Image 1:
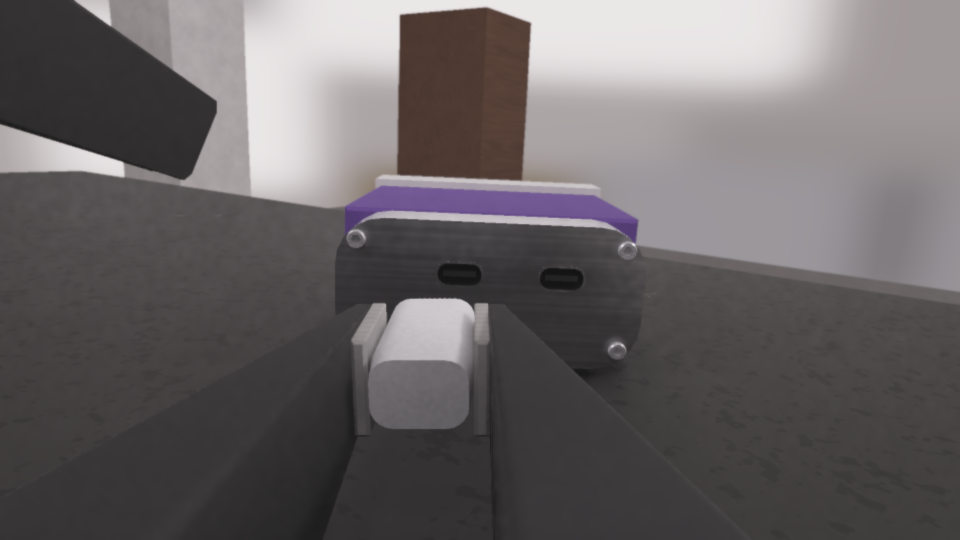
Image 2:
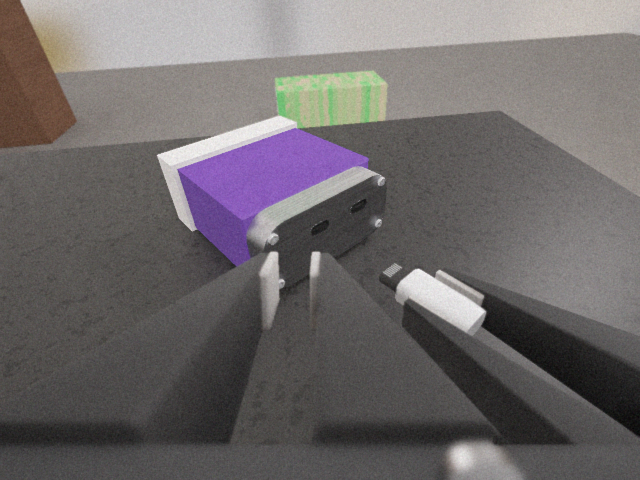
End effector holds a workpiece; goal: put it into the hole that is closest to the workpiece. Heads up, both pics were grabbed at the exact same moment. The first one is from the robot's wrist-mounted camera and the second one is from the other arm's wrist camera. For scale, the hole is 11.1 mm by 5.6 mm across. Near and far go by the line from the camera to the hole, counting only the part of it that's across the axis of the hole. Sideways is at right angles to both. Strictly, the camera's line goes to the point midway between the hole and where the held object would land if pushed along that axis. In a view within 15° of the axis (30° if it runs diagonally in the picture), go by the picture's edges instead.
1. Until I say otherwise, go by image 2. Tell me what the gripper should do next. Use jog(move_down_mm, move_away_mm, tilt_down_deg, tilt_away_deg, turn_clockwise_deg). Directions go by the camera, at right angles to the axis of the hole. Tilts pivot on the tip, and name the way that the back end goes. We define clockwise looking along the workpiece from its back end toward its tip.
jog(-0.1, 4.3, 0, 0, 3)
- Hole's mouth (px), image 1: [459, 274]
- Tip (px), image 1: [437, 310]
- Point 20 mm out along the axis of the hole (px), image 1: [456, 295]
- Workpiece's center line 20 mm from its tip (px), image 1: [429, 349]
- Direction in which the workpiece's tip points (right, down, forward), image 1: [0.00, -0.23, 0.97]
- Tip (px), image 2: [387, 271]
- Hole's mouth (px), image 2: [320, 227]
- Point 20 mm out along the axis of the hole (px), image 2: [350, 247]
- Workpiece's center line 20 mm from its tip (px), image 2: [431, 300]
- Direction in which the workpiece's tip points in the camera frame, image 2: [-0.66, -0.44, 0.61]
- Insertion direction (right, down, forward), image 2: [-0.66, -0.44, 0.61]
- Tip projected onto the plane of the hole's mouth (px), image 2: [315, 224]
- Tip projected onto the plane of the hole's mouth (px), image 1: [448, 261]
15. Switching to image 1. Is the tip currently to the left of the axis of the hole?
Yes
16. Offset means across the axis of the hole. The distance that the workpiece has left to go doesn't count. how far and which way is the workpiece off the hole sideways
2.7 mm left
